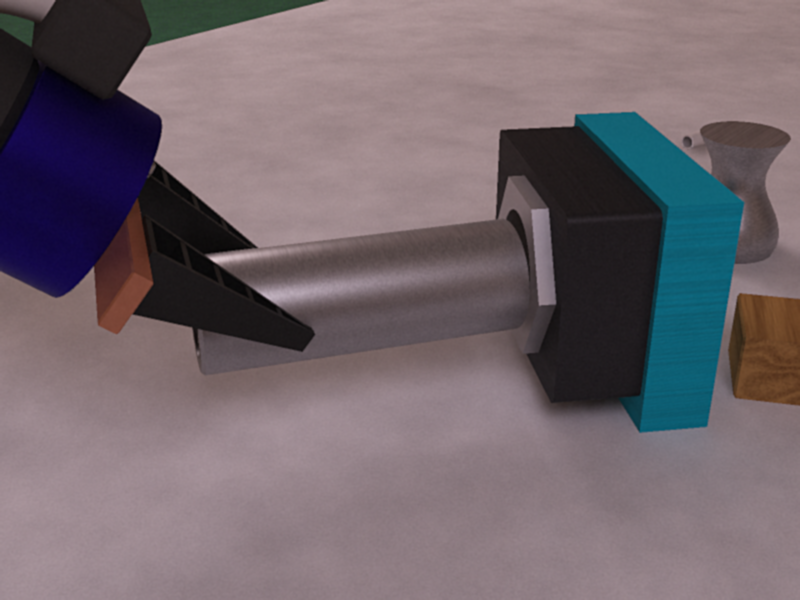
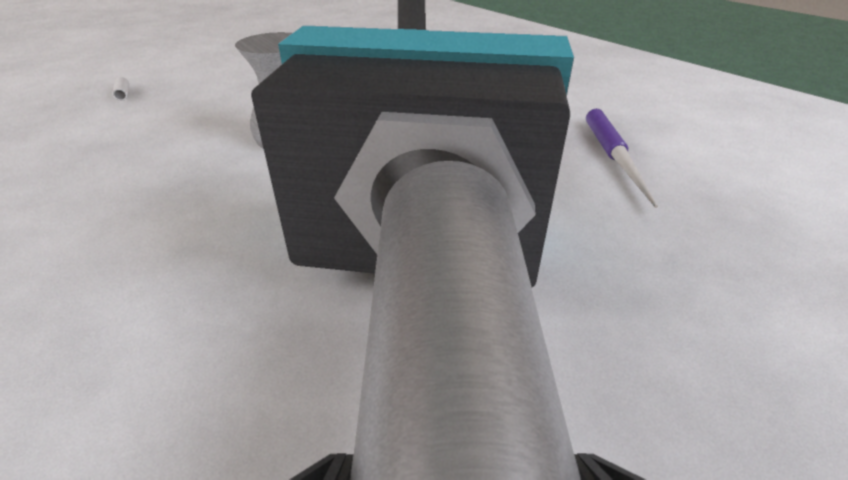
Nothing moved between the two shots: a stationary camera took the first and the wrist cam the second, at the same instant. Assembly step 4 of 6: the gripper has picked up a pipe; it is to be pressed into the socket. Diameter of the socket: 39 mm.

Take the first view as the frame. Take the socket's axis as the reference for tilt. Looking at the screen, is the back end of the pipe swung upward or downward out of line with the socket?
downward

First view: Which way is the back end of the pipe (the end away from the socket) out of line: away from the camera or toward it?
Toward it

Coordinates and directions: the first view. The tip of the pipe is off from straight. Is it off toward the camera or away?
away

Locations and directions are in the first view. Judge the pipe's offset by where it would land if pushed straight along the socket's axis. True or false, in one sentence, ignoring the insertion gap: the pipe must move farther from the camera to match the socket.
True, it must move farther from the camera.

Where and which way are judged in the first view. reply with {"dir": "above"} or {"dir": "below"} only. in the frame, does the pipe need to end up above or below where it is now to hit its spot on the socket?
{"dir": "above"}
